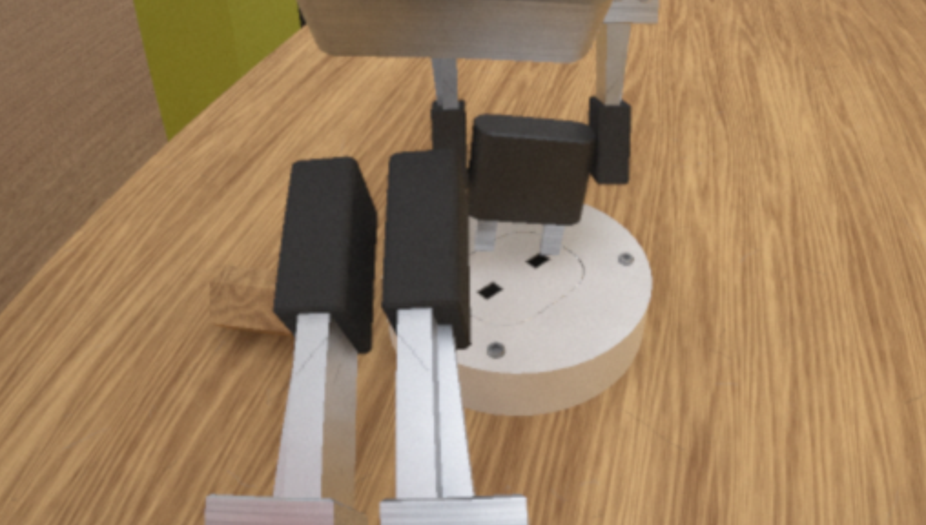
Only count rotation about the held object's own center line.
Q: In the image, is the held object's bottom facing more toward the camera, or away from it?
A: Away
